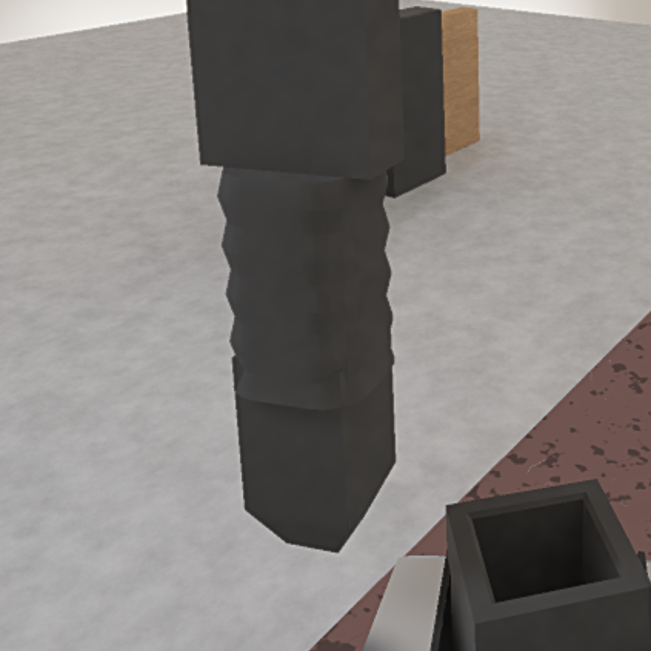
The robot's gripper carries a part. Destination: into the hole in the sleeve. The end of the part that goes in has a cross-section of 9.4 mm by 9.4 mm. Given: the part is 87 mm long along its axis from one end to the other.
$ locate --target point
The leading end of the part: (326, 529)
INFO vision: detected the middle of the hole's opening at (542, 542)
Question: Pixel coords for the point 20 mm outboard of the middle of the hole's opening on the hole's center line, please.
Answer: (542, 333)

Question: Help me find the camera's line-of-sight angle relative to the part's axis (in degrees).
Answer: 53.2

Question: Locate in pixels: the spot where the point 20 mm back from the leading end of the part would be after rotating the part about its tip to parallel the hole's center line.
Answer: (311, 320)

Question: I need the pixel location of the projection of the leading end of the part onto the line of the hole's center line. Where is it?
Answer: (542, 533)

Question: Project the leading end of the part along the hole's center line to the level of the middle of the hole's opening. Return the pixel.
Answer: (326, 539)

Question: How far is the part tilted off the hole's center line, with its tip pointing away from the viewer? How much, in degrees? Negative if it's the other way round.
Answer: 0.0

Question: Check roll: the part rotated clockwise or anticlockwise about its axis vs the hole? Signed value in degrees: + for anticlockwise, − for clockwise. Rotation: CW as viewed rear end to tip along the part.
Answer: -29.8

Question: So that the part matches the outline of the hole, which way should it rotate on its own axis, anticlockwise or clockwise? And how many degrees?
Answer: 29.8° anticlockwise

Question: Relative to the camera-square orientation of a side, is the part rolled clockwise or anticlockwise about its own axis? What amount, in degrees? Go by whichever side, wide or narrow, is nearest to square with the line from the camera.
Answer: 30.4° clockwise

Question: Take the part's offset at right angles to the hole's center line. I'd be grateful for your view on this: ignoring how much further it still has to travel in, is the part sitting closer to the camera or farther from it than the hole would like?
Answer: farther

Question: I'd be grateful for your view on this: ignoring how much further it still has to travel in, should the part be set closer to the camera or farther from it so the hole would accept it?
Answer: closer
